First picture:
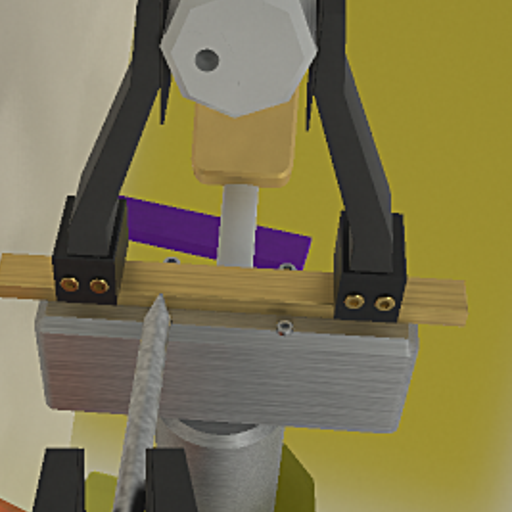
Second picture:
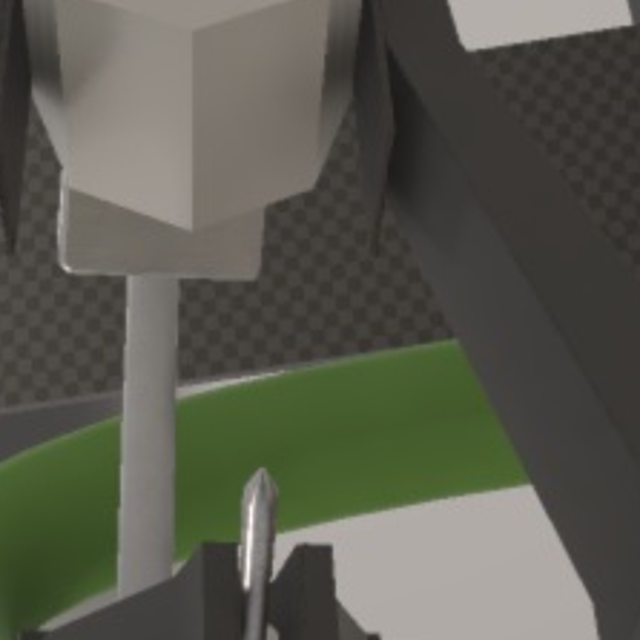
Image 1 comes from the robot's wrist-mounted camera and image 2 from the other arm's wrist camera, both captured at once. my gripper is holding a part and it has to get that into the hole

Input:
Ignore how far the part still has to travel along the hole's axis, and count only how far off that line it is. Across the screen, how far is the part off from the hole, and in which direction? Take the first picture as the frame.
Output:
2.2 mm to the left
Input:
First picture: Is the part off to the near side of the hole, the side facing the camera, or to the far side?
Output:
far
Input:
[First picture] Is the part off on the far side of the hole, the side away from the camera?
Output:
Yes
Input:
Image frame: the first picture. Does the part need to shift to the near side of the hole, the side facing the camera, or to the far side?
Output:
near
